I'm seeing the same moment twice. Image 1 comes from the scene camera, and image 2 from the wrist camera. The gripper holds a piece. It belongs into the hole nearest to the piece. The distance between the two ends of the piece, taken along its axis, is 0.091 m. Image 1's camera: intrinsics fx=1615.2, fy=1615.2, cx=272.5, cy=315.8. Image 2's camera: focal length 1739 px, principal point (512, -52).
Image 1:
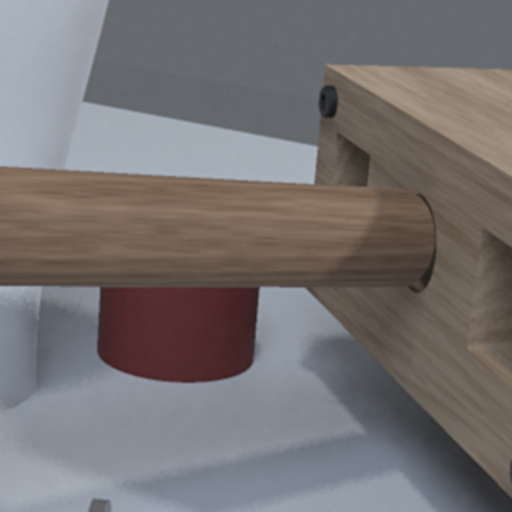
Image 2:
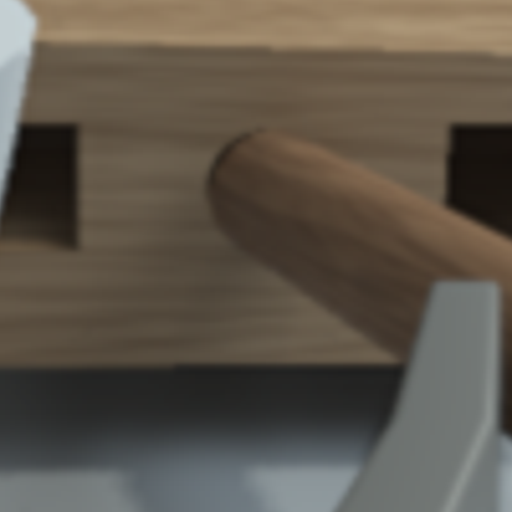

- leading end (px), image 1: (399, 238)
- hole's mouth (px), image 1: (416, 243)
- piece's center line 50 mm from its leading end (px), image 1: (128, 230)
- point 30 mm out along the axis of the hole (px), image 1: (228, 244)
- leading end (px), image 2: (269, 192)
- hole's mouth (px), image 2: (268, 189)
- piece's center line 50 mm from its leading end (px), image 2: (454, 302)
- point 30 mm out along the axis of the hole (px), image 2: (268, 291)
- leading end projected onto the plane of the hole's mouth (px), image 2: (269, 183)
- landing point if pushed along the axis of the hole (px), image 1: (417, 238)
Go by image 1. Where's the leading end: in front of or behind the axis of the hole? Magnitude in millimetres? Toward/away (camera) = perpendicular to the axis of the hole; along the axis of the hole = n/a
in front, 0.4 mm
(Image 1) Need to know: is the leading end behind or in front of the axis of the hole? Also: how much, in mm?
in front, 0.4 mm
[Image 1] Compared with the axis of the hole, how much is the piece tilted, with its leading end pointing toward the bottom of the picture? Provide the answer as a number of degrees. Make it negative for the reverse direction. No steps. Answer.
+1.5
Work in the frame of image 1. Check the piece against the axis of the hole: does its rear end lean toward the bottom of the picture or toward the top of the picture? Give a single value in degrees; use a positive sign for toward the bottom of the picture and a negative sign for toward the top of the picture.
-1.5
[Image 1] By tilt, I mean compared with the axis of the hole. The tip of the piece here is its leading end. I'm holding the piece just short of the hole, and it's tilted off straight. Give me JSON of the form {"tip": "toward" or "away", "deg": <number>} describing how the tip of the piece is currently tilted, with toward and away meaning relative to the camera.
{"tip": "away", "deg": 21.8}
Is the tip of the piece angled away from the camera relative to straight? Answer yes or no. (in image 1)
yes
